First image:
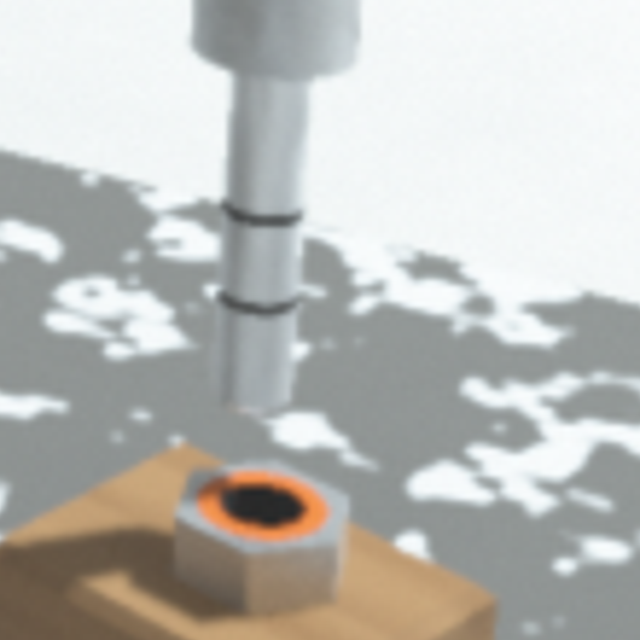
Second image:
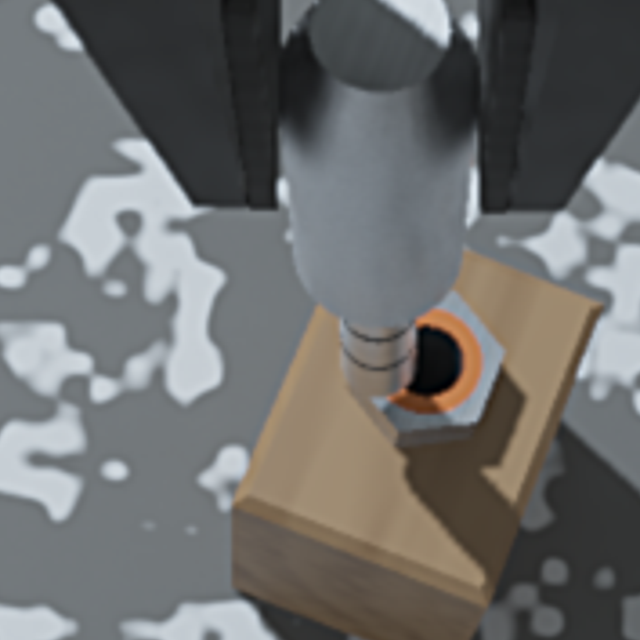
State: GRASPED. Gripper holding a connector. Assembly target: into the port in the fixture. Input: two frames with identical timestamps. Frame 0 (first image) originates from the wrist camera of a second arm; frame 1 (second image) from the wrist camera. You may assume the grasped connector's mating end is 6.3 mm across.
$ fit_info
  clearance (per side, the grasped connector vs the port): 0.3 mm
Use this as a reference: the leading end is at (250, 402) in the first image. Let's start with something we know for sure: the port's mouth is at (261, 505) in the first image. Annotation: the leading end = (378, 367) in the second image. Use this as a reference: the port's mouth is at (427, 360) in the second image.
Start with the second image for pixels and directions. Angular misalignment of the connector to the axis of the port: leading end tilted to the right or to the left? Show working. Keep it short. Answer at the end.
Leading end at (378, 367)
50 mm back along its center line: (379, 140)
If it were straight, that would be at (421, 148)
The difference has a component of 43.2 px to the left
At about 14.94 px/mm, that's 43.2 / 14.94 = 2.9 mm
Its rear end leans asin(2.9 / 50) = 3° that way, so its leading end points to the right
Final answer: right
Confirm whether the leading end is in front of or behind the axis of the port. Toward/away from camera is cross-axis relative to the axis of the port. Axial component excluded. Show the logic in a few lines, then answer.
The second image: leading end at (378, 367), port at (427, 360)
The first image: leading end at (250, 402), port at (261, 505)
Let g be the gap along the axis, d the offset away from the second image's camera, and s the offset to the right in the second image
s ≈ -4.1 mm
In the second image it looks -1.6 mm out along the axis: 0.31 g + 0.95 d + 0.03 s = -1.6
In the first image it looks 8.0 mm out along the axis: 0.86 g - 0.24 d - 0.45 s = 8.0
Solving: g = 6.2 mm, d = -3.6 mm
Final answer: in front
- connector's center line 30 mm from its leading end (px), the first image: (273, 51)
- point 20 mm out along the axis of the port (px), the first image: (271, 277)
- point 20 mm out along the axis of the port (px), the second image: (446, 289)
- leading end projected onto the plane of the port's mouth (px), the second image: (374, 387)
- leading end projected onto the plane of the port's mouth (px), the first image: (247, 469)
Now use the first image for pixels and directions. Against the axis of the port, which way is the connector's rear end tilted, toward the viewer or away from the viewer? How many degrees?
away, 3 degrees
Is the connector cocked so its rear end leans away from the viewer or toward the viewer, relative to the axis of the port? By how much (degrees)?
away, 3 degrees
